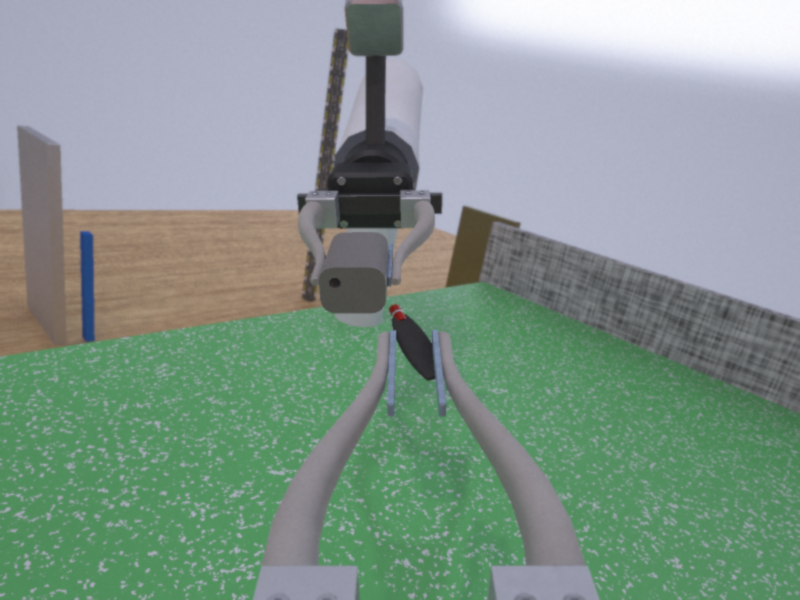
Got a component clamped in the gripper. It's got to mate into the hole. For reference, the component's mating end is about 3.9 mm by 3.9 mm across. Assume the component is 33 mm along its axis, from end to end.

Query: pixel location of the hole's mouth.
[334, 283]

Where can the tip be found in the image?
[393, 307]

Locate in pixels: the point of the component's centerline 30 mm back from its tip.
[430, 369]

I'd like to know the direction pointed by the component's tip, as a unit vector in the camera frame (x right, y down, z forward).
[-0.40, -0.66, 0.63]

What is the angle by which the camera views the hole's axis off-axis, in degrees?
26°

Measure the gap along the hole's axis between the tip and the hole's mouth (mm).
20.0 mm

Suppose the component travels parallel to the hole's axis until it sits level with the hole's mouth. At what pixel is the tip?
[394, 284]

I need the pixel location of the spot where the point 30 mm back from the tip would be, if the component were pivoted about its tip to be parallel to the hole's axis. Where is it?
[392, 352]

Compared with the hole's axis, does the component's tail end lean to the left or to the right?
right

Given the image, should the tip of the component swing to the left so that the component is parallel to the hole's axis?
no

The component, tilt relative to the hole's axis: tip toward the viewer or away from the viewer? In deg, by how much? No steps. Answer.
toward, 15°
